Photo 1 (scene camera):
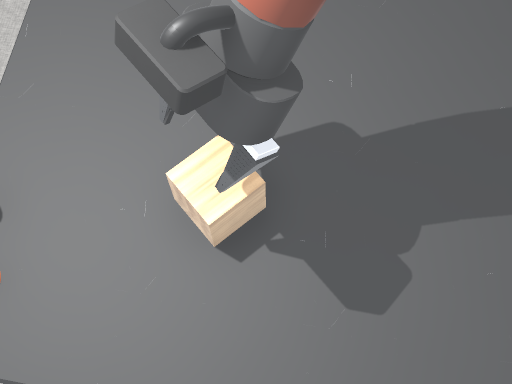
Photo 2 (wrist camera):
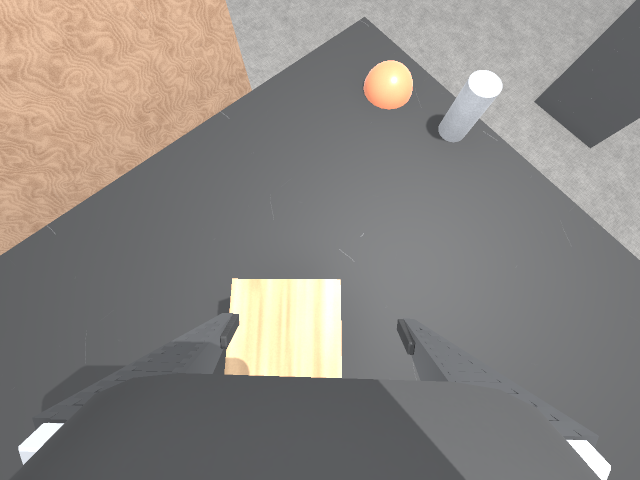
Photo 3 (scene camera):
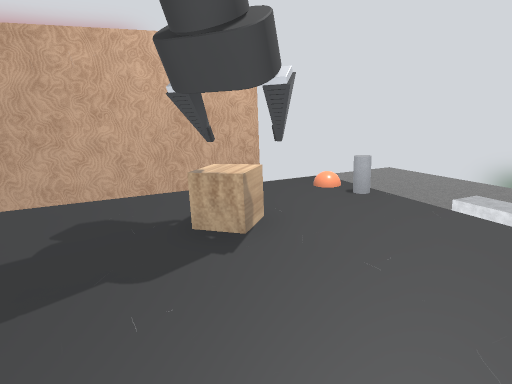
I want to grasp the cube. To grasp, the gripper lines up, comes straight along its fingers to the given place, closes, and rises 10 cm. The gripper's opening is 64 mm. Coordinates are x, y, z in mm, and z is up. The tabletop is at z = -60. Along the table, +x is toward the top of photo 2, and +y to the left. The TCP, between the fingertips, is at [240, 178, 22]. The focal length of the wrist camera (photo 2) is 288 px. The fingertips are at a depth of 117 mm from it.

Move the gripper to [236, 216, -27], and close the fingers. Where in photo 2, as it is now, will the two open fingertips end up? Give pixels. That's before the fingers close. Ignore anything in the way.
[195, 326] and [308, 330]

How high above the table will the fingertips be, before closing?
33 mm

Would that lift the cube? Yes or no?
No

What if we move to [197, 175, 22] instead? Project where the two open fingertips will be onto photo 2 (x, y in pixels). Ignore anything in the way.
[239, 441] and [413, 447]

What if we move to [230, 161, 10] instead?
[283, 344] and [429, 348]

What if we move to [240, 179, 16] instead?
[240, 318] and [390, 323]

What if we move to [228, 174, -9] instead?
[261, 343] and [389, 347]

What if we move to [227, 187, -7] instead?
[235, 346] and [365, 351]

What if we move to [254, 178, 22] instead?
[241, 284] and [394, 289]

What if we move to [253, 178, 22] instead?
[241, 288] and [394, 293]
